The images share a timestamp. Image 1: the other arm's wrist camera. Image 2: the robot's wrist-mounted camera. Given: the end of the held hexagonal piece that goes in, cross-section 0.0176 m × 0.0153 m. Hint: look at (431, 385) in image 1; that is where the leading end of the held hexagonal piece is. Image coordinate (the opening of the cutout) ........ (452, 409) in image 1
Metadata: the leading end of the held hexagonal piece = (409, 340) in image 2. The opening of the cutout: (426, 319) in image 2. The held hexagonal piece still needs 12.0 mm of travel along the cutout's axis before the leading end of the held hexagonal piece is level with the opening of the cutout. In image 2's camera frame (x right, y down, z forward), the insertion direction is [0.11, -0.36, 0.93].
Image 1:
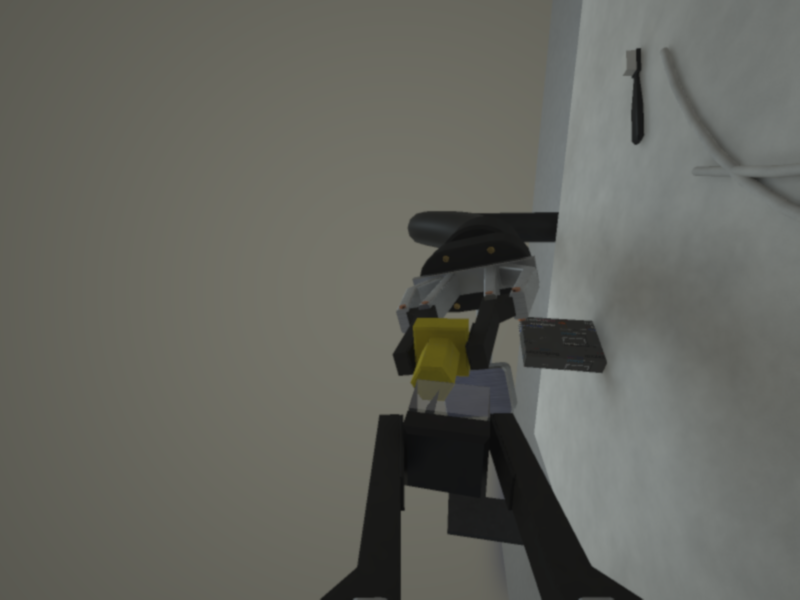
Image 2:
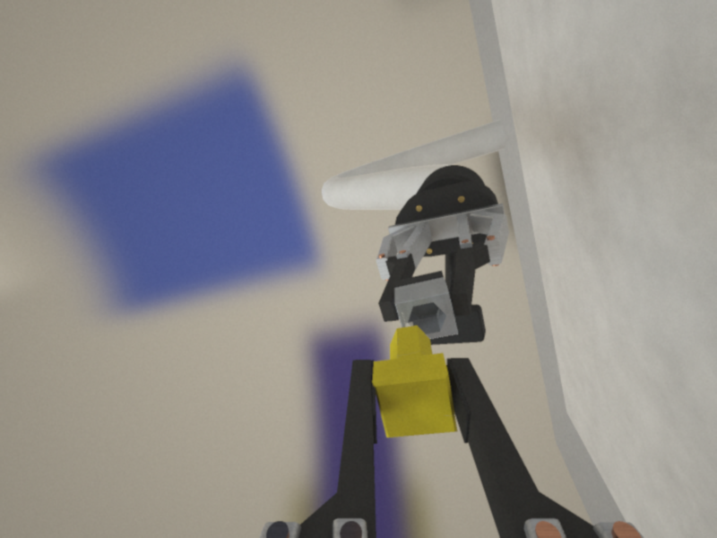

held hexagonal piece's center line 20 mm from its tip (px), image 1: (438, 360)
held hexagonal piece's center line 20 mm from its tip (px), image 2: (412, 369)
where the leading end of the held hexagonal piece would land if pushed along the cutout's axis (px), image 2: (408, 325)
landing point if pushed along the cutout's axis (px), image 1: (427, 403)
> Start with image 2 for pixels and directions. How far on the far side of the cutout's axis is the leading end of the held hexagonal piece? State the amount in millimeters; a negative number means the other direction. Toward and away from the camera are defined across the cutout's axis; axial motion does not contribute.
2.7
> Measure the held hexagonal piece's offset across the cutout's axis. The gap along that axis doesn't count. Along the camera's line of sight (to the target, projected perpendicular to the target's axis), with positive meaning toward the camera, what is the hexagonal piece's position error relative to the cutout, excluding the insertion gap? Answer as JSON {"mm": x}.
{"mm": -2.7}
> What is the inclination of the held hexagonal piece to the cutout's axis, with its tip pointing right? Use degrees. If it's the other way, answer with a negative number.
-1
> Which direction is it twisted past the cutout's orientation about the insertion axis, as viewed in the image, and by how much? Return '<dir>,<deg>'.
clockwise,4
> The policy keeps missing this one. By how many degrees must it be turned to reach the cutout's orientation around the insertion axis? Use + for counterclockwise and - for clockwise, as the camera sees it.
4°
